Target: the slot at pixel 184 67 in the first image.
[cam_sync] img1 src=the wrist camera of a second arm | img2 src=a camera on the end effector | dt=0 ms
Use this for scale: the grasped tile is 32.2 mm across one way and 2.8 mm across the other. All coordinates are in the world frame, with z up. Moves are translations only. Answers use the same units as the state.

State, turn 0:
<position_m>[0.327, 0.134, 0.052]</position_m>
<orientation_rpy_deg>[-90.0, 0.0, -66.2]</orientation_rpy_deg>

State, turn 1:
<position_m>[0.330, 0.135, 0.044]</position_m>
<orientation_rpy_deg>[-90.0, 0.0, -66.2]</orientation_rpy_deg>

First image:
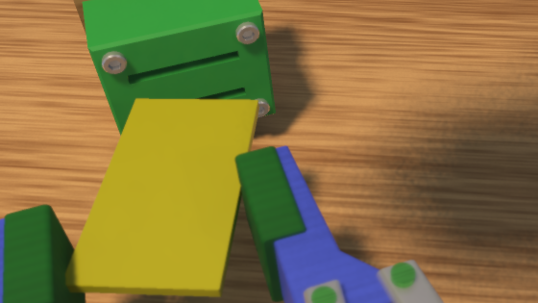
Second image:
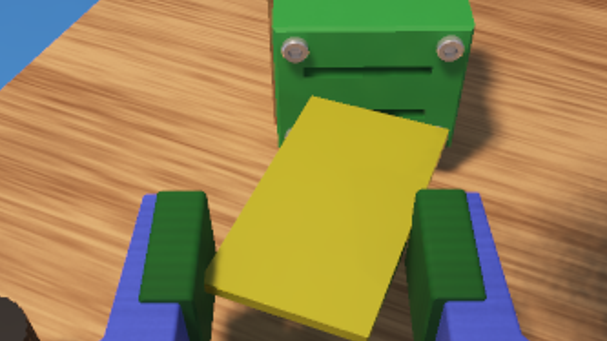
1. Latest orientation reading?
[-90.0, 0.0, -66.2]
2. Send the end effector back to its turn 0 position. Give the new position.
[0.327, 0.134, 0.052]
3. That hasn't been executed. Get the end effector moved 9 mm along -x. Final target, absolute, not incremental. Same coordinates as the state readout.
[0.321, 0.135, 0.044]
